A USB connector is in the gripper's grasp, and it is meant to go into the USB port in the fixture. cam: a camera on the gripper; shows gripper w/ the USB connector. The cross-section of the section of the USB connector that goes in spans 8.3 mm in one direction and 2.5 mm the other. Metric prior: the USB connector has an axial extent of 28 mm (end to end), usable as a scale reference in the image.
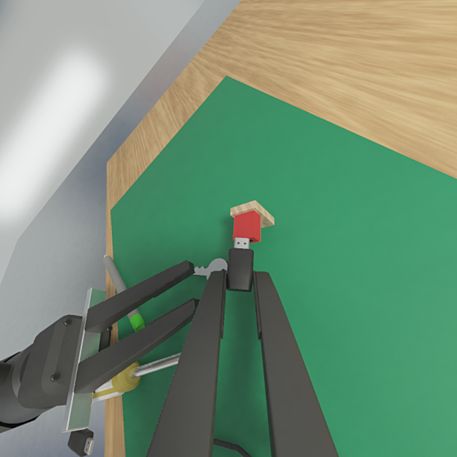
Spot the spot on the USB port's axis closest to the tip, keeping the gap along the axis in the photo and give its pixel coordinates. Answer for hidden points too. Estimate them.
x=246, y=241

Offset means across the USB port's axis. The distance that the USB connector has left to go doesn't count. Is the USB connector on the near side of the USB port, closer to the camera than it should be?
Yes

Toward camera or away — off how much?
4.1 mm toward the camera.

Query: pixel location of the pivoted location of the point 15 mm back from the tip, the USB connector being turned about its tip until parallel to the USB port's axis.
x=240, y=264

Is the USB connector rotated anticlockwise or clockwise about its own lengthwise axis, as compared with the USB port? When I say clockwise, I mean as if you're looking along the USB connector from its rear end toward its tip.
clockwise

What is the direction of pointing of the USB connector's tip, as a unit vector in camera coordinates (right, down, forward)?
[0.08, -0.90, 0.43]

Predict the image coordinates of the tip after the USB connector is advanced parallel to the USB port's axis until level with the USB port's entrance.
x=242, y=238

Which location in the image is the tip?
x=242, y=238

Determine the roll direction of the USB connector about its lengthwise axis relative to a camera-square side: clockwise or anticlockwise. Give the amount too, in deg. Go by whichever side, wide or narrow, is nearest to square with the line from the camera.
Hard to tell from this view: probably between 6° clockwise and 26° anticlockwise. I'd look again from closer, or from another side.

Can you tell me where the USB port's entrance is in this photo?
x=246, y=241

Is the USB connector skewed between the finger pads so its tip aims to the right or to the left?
right

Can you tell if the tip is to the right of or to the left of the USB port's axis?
left

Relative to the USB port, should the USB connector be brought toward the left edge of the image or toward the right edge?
It should be brought toward the right edge.

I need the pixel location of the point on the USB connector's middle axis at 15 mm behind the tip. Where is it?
x=240, y=264

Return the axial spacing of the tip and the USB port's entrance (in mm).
0.2 mm

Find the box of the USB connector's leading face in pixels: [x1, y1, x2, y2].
[234, 237, 249, 239]

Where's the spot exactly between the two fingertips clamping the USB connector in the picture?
x=239, y=274

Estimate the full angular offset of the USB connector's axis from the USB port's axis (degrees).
1°
